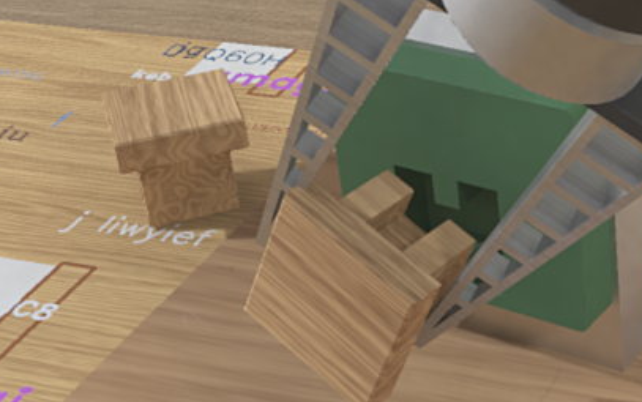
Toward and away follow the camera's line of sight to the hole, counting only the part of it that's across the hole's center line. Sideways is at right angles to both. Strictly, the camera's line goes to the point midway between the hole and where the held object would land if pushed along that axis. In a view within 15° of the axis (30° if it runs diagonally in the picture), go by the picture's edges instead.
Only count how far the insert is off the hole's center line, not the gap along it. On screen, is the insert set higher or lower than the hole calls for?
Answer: higher

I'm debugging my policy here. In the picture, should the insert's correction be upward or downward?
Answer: Downward

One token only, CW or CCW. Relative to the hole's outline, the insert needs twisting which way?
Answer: CCW

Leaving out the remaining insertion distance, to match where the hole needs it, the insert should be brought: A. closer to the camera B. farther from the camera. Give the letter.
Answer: B

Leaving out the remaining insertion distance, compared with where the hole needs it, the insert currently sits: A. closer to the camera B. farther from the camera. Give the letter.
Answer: A

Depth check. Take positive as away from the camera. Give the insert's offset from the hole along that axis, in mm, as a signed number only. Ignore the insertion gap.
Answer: -13.9

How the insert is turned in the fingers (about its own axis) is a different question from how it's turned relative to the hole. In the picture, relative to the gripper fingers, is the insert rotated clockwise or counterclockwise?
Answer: It's rotated counterclockwise.

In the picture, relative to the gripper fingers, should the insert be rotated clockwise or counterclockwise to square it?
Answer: It should be rotated clockwise.

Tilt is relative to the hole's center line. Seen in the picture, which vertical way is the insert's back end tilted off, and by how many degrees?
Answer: Up, 3.6°

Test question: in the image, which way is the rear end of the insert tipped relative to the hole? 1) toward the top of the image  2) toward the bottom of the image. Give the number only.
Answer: 1

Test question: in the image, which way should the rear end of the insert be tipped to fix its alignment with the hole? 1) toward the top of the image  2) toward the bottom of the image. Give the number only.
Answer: 2
